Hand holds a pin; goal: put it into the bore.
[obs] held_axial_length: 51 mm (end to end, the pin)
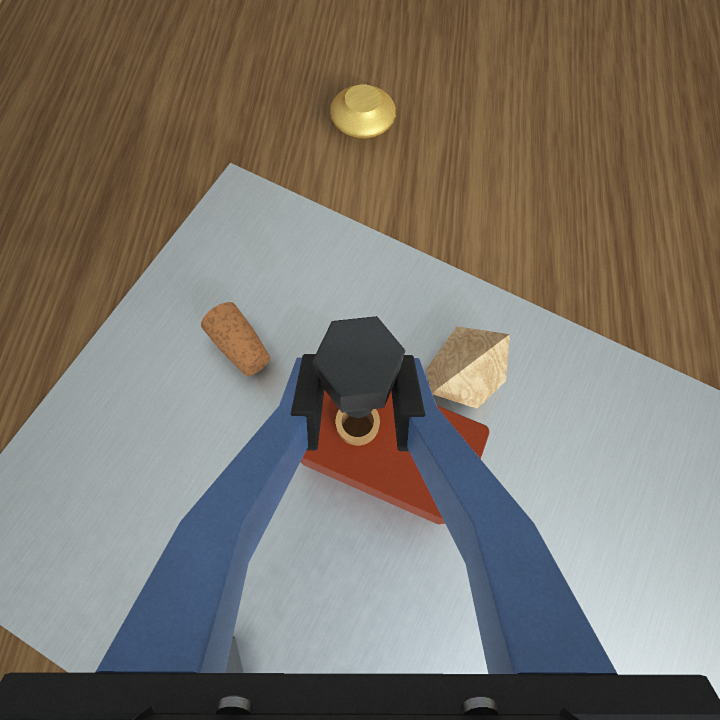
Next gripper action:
It's lined up and straight, so slide it straight in.
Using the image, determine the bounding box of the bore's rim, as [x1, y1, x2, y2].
[341, 405, 373, 437]
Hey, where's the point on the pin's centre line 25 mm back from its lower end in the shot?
(358,381)
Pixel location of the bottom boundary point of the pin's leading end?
(358,417)
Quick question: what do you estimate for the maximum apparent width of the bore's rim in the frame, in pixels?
32
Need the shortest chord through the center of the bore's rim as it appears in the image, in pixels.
32
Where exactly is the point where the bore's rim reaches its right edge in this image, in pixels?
(373,421)
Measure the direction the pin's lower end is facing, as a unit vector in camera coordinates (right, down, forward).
[-0.01, 0.33, 0.94]
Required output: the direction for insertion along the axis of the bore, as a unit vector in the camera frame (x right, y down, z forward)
[-0.01, 0.33, 0.94]
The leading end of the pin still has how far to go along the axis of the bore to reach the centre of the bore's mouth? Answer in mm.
Hard to tell from nearly end-on: about 16 to 39 mm. A look from the side would help.
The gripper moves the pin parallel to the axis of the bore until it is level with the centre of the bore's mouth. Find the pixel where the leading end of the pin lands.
(357,420)
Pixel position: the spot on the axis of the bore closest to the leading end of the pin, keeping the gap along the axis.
(358,400)
